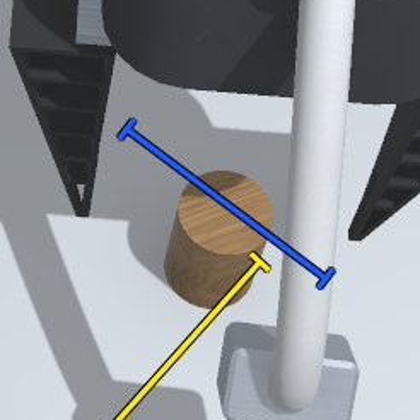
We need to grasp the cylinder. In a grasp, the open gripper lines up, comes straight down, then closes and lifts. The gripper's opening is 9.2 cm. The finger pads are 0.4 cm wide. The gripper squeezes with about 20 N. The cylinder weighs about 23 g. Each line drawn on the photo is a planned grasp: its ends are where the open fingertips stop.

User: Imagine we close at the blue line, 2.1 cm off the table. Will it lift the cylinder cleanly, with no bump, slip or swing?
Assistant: No.
